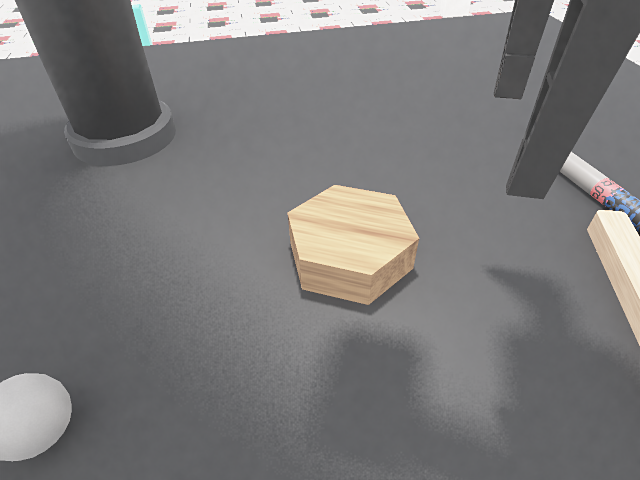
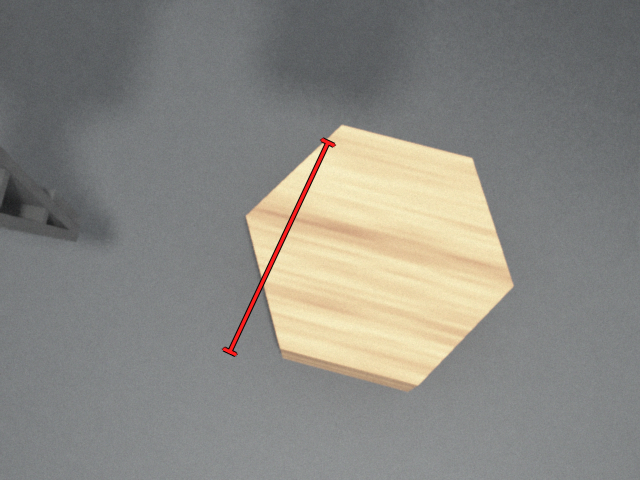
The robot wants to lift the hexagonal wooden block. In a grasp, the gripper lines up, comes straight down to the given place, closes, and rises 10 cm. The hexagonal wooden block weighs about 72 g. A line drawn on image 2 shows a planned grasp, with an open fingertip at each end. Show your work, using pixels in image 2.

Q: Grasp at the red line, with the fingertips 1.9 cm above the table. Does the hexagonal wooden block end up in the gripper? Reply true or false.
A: Open fingertips: [229, 351] and [328, 142]
Way in: a finger hits the hexagonal wooden block at [336, 130].
Answer: false
